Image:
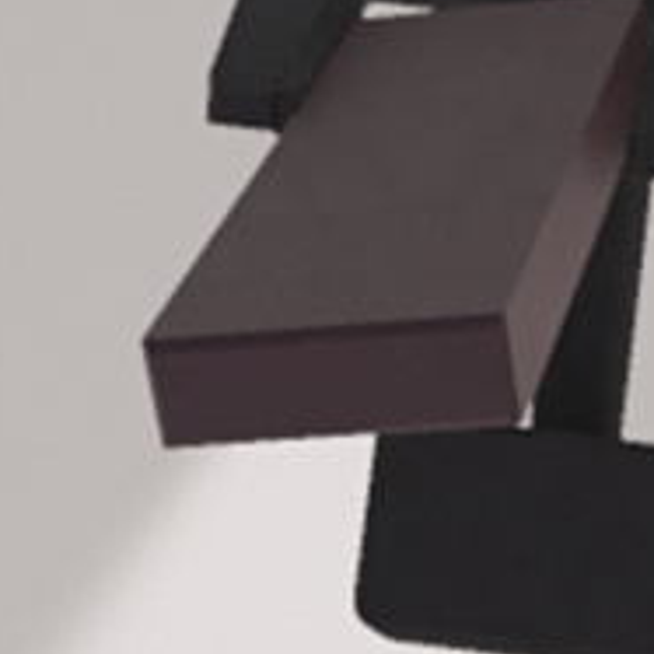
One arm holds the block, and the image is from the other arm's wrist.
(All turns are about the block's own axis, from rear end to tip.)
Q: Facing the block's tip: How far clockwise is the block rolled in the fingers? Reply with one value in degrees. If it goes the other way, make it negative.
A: -13
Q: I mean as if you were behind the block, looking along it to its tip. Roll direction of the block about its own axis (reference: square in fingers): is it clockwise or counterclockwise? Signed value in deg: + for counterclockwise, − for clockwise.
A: -13
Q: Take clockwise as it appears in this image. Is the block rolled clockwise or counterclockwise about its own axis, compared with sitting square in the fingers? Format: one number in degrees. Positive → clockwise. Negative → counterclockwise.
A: -13
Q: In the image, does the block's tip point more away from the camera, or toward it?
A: toward
